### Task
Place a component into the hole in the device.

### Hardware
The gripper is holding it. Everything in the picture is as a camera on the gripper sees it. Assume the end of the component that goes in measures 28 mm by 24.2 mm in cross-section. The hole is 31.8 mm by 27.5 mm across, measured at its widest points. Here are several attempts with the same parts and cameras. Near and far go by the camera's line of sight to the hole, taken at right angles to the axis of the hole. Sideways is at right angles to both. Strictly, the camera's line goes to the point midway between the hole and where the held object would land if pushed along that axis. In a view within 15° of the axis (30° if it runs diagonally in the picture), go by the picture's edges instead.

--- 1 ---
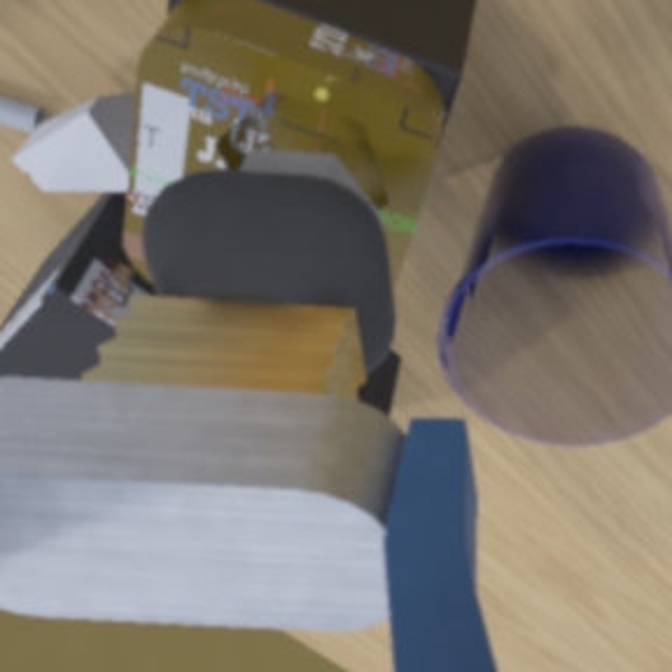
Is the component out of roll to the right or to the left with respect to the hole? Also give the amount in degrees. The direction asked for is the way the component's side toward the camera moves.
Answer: 20 deg left
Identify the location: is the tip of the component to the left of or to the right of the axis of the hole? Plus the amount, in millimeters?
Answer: 2.6 mm right
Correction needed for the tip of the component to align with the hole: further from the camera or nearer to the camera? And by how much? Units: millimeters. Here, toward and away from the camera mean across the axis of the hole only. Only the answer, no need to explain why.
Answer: 0.2 mm nearer

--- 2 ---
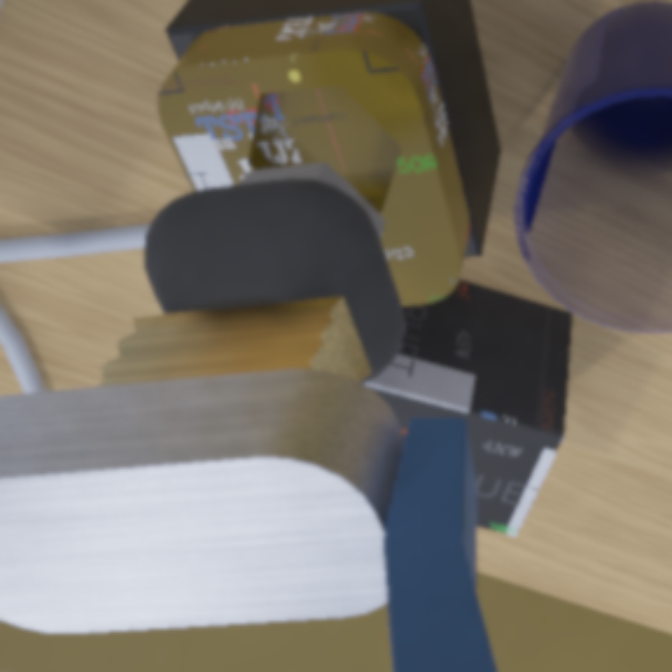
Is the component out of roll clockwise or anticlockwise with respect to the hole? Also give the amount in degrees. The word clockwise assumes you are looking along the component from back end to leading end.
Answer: 1 deg anticlockwise
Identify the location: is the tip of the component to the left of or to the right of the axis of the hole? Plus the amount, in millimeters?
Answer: 2.9 mm right
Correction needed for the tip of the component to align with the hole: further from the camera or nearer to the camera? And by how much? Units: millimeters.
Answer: 2.4 mm further

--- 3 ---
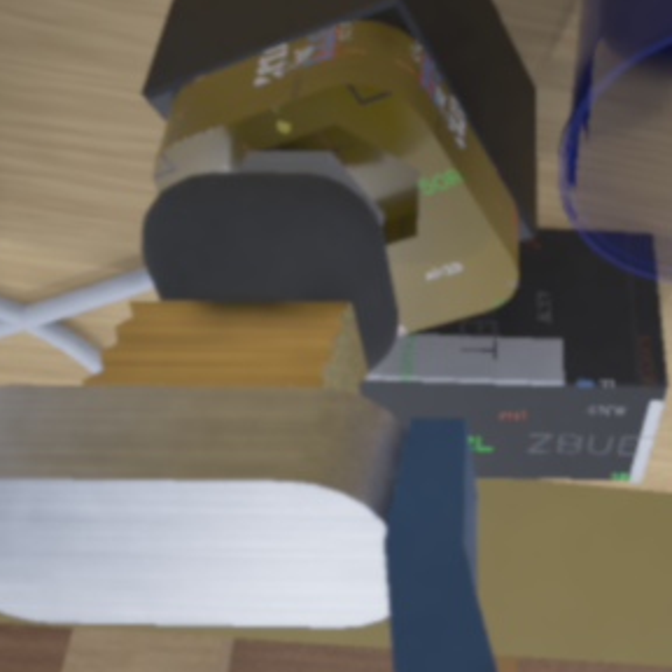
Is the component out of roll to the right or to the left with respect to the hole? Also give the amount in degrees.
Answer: 19 deg right
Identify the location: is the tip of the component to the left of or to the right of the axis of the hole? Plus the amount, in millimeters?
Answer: 5.1 mm left
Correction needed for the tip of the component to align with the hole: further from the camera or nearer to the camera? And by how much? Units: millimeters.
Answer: 2.4 mm nearer

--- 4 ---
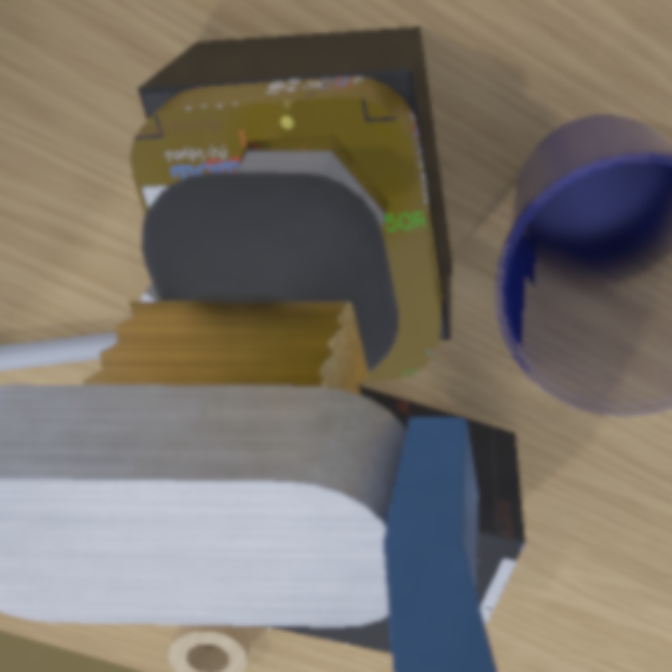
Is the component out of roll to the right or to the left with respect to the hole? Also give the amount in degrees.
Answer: 1 deg right
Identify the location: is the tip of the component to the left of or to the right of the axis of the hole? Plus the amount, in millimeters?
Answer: 0.1 mm right
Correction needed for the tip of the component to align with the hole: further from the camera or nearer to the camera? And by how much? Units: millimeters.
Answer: 4.8 mm further

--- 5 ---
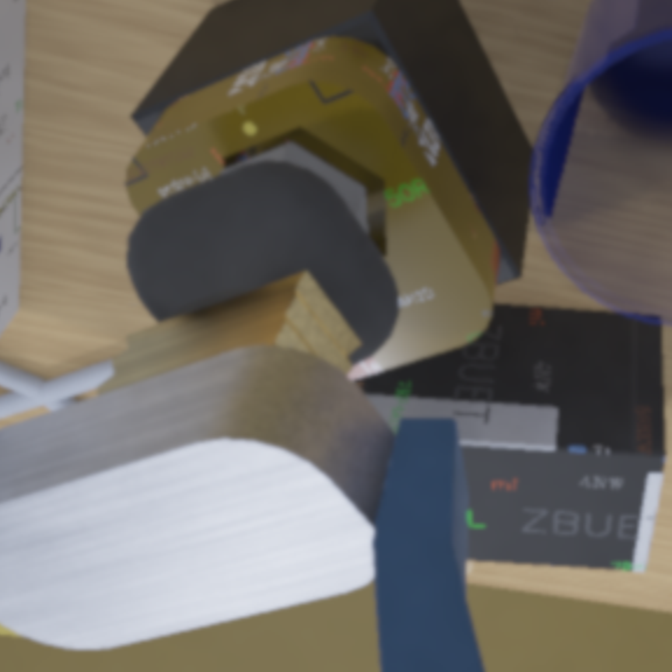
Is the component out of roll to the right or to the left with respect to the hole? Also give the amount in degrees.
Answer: 0 deg
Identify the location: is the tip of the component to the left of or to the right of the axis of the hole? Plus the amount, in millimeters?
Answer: 1.2 mm left
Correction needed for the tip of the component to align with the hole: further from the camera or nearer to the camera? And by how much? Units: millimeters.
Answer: 0.8 mm nearer

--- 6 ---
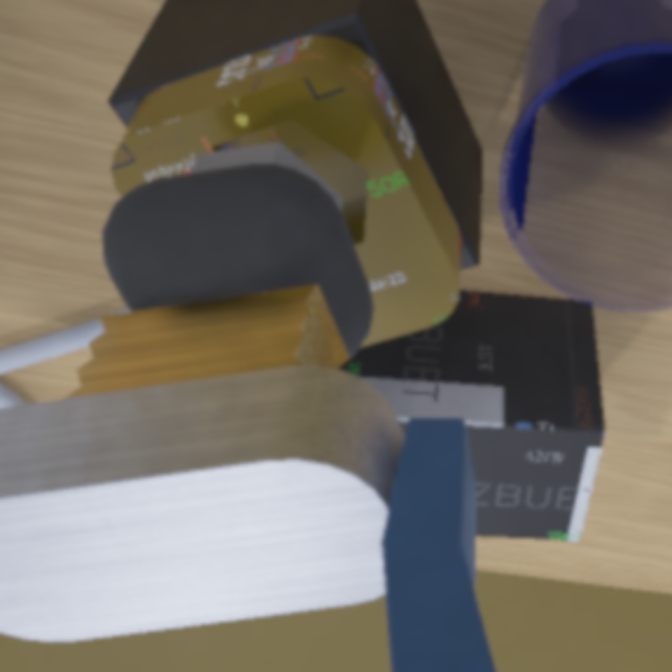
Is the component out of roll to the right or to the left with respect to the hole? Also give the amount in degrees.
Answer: 10 deg right
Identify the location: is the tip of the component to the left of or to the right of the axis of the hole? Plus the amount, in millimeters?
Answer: 3.6 mm left
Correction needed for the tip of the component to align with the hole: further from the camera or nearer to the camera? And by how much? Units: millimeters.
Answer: 4.0 mm further

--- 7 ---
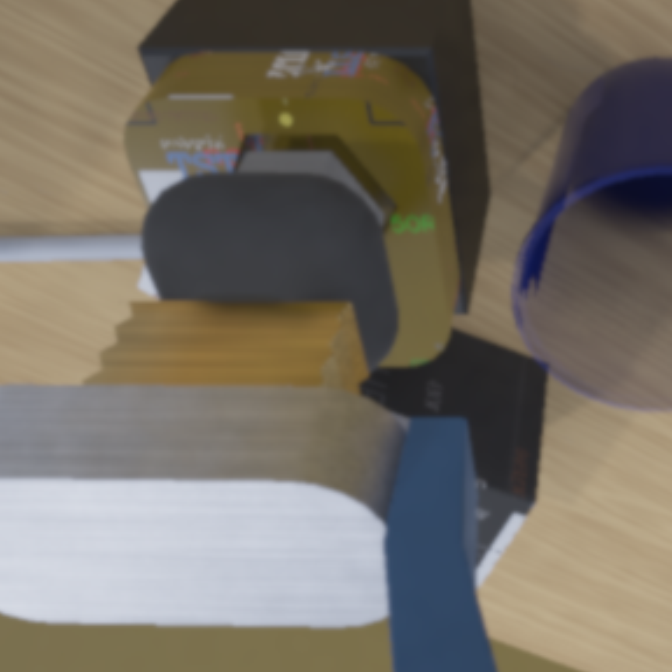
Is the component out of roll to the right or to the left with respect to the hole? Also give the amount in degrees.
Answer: 0 deg
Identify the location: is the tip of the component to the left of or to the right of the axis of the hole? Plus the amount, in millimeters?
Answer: 0.0 mm
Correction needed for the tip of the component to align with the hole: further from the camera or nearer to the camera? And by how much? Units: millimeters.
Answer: 0.0 mm

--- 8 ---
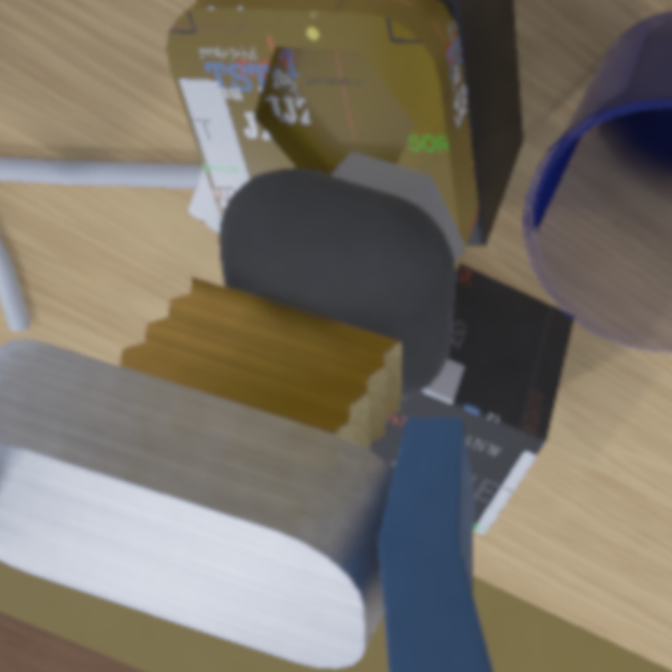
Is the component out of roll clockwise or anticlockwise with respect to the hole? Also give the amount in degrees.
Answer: 10 deg clockwise
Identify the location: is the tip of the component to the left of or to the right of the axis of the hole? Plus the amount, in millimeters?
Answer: 17.5 mm right
